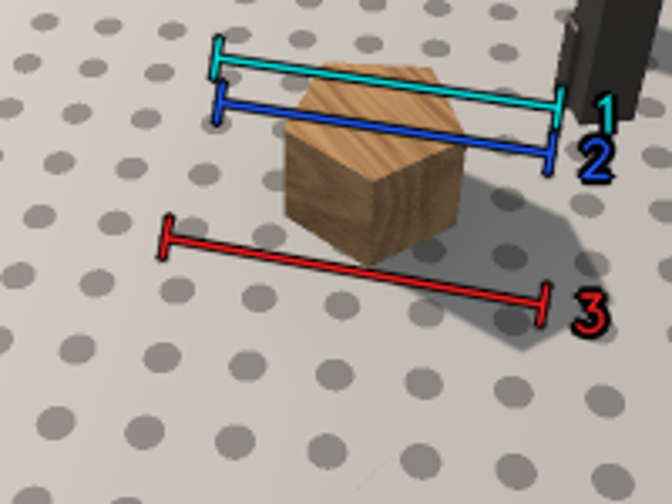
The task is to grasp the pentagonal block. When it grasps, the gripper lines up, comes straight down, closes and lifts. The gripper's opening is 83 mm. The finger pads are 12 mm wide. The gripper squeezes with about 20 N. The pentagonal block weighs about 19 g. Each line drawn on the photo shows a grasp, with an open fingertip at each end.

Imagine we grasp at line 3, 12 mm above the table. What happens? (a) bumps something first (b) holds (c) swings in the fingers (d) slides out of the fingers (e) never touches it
e
